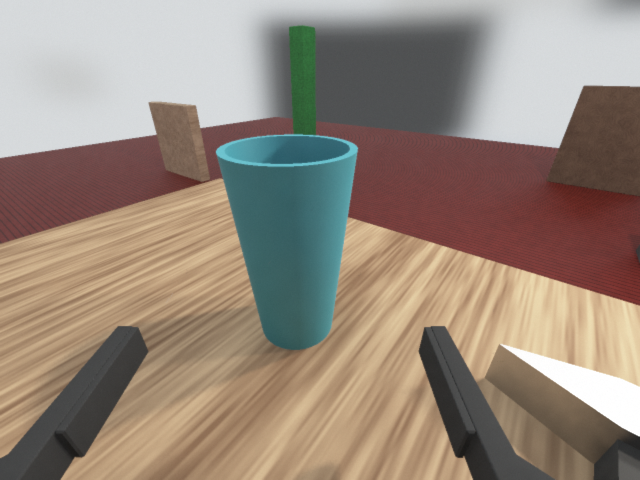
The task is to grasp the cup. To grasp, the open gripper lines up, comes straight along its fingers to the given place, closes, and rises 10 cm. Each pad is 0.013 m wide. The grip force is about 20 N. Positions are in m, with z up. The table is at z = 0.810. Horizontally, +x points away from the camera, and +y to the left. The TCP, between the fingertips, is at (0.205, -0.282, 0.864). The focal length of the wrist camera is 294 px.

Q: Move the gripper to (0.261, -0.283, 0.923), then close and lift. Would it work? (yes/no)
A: yes

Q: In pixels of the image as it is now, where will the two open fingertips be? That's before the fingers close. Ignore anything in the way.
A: (171, 143) and (405, 143)

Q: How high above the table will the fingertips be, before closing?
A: 0.113 m
